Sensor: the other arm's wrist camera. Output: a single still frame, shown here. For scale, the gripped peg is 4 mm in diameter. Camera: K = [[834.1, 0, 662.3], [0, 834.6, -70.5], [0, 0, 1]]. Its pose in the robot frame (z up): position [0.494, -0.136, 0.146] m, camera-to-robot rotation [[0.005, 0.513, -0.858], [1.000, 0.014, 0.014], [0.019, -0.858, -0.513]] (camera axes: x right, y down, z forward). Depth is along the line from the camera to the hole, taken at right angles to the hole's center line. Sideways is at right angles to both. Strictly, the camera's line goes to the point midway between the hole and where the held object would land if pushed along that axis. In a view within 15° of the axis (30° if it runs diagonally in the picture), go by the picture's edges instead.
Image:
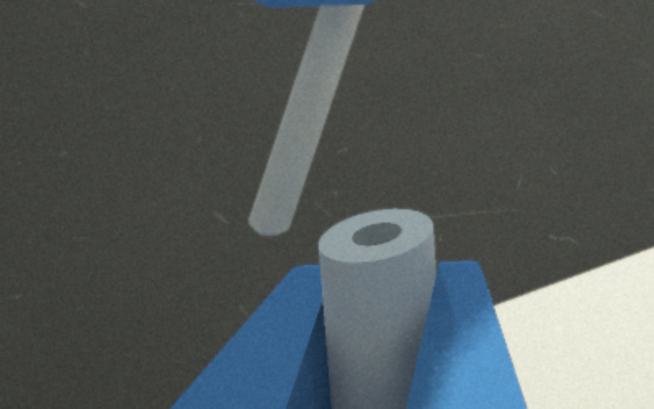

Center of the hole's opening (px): [377, 233]
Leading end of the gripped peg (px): [267, 229]
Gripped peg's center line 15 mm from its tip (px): [312, 95]
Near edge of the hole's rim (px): [379, 244]
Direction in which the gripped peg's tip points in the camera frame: [-0.33, 0.94, 0.05]
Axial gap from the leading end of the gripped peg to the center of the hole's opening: 7.7 mm
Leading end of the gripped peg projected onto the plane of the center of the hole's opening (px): [273, 297]
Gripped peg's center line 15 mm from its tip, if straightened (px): [255, 90]
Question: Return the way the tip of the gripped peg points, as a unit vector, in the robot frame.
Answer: [0.44, -0.32, -0.84]
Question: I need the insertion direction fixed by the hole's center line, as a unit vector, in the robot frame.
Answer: [0.40, 0.04, -0.92]
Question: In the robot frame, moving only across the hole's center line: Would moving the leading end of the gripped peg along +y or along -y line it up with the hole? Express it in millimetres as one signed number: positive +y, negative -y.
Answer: 6.5
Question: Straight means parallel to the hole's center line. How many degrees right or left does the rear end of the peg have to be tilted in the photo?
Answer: 21° left.
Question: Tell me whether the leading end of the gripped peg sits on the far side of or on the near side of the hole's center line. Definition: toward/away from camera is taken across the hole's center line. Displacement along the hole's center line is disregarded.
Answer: Near side
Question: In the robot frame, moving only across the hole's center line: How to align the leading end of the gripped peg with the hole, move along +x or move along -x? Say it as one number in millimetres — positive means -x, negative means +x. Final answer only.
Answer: 12.4
